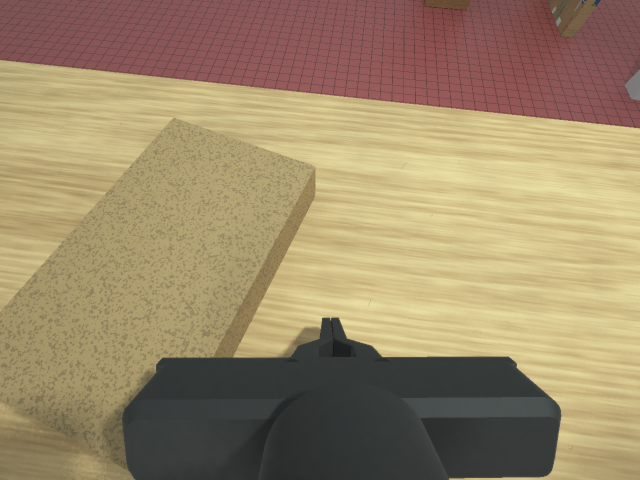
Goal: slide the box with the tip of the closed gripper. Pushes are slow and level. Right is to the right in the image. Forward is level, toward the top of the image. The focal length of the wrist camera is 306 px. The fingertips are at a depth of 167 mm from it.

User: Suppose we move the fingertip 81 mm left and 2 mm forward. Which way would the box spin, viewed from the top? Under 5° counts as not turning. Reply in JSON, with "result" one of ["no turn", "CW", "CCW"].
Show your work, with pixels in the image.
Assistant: The push goes from (330, 327) to (181, 323).
In the image, it goes mostly left.
The center of mass is at (175, 262).
The push's line passes below the center of mass.
Pushing left, below the center of mass, turns it clockwise.
Answer: {"result": "CW"}

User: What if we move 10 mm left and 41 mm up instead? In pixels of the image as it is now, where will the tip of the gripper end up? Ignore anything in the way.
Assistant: (311, 309)

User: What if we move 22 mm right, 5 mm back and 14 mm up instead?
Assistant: (376, 332)

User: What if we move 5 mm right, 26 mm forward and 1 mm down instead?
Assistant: (337, 282)
